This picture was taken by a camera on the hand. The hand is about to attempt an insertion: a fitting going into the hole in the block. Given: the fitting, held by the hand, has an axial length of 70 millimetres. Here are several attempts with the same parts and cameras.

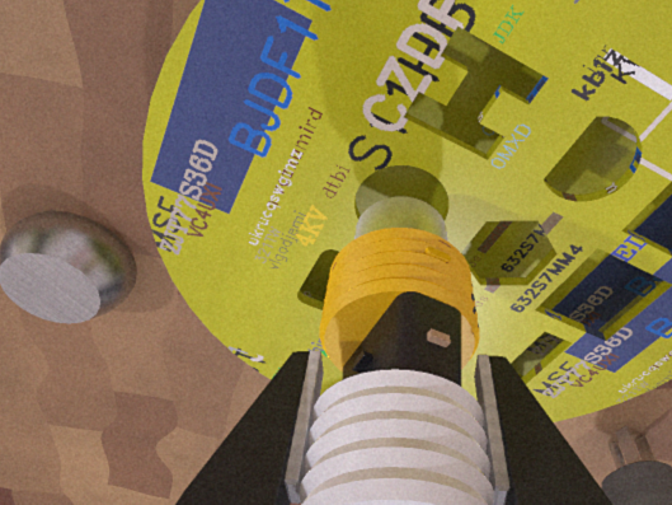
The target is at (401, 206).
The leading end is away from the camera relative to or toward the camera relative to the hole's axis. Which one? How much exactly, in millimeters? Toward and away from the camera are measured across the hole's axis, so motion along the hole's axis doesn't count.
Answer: 0 mm
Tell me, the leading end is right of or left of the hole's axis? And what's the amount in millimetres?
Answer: 0 mm
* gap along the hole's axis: 12 mm

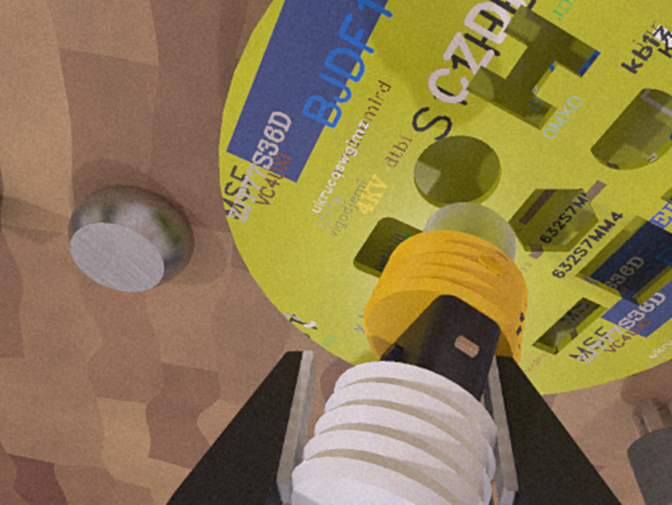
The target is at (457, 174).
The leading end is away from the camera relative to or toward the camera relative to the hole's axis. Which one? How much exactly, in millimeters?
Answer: away, 2 mm
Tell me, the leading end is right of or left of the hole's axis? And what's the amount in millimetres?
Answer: right, 1 mm
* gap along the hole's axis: 28 mm

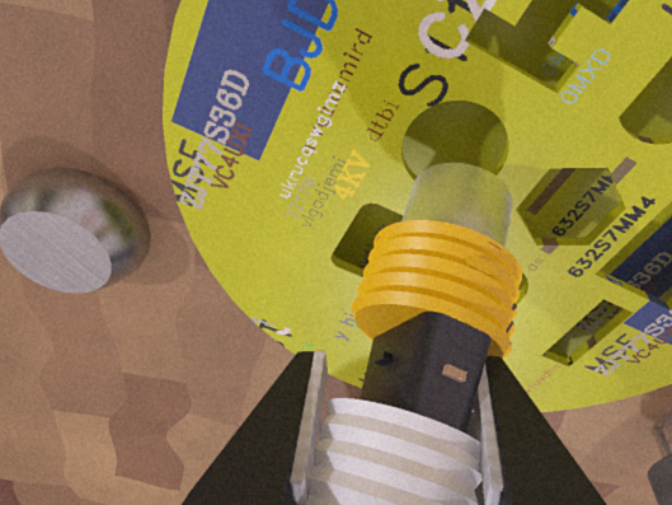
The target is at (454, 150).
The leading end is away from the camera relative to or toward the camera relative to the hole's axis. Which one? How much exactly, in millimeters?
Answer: away, 6 mm
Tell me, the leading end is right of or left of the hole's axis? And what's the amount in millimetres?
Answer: 0 mm
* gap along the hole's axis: 10 mm

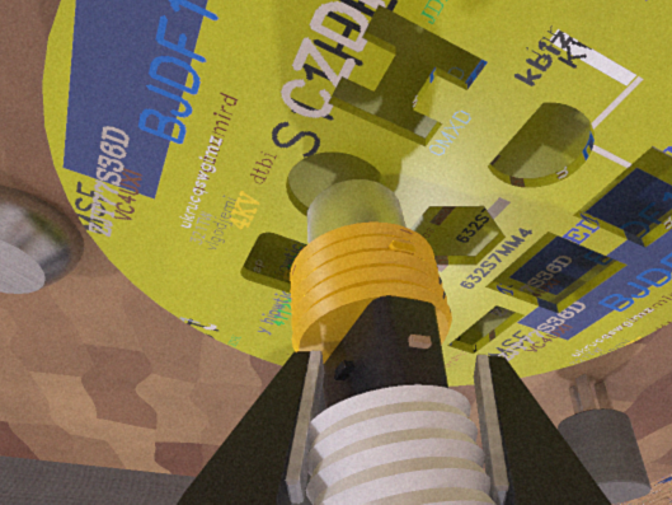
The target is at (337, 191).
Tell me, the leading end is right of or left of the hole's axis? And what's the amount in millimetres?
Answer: right, 5 mm
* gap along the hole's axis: 7 mm

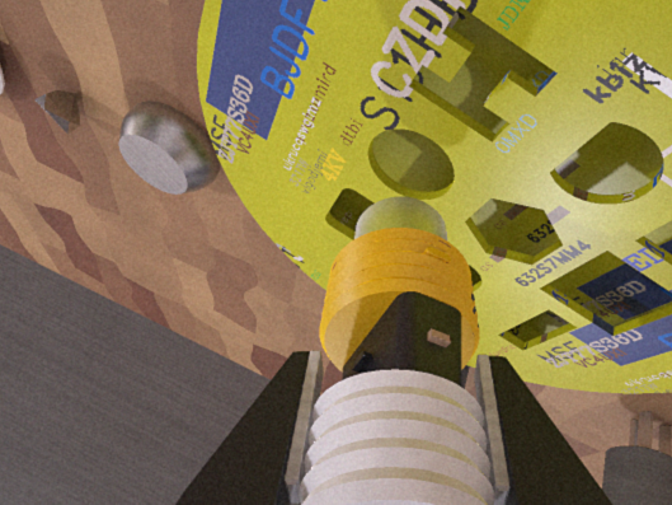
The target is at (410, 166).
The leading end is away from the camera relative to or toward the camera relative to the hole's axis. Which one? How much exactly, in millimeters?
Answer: 0 mm
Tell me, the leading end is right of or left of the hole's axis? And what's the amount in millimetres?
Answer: right, 6 mm
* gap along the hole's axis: 22 mm

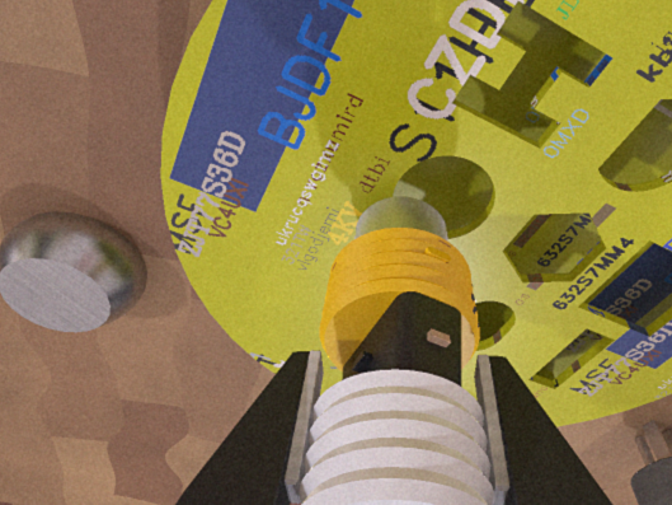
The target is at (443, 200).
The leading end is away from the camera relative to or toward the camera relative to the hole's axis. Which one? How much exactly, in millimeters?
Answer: away, 6 mm
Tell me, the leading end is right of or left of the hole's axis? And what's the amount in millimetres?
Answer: left, 12 mm
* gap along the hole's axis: 4 mm
